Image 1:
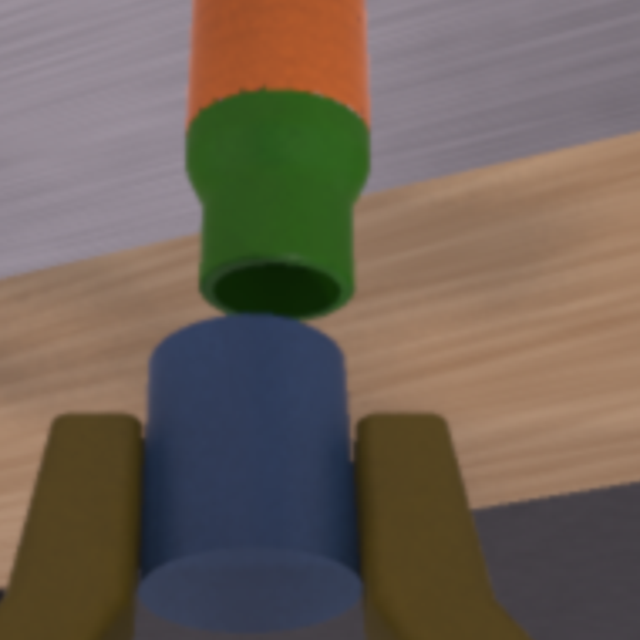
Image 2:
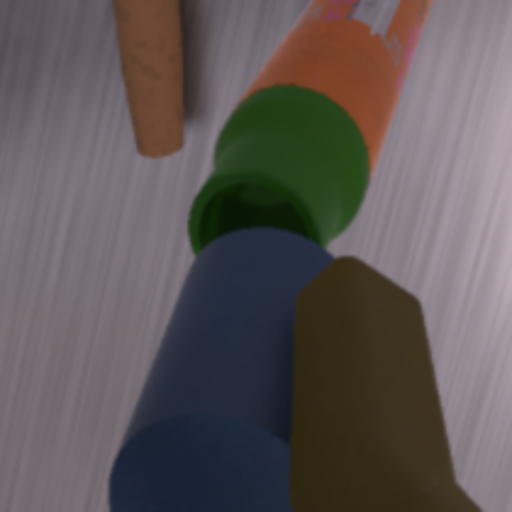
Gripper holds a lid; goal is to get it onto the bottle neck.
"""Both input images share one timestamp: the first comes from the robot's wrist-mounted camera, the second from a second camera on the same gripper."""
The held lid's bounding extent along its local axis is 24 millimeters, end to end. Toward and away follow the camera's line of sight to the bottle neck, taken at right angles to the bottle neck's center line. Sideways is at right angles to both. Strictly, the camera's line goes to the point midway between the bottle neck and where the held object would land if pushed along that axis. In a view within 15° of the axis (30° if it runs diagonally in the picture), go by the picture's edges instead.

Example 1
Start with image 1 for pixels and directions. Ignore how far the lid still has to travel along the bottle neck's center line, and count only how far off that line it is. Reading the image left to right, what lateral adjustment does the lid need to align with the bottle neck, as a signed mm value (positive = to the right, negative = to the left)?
+3 mm
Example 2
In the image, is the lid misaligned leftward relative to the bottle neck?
Yes
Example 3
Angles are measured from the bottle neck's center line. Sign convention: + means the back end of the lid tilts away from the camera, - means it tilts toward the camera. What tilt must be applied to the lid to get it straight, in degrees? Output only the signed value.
+8
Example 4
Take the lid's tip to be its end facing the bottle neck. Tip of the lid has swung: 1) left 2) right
1
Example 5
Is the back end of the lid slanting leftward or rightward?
It slants rightward.
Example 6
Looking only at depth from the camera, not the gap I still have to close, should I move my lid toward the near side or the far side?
Toward the far side.
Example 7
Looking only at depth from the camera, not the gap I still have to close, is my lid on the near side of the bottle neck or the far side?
It's on the near side.
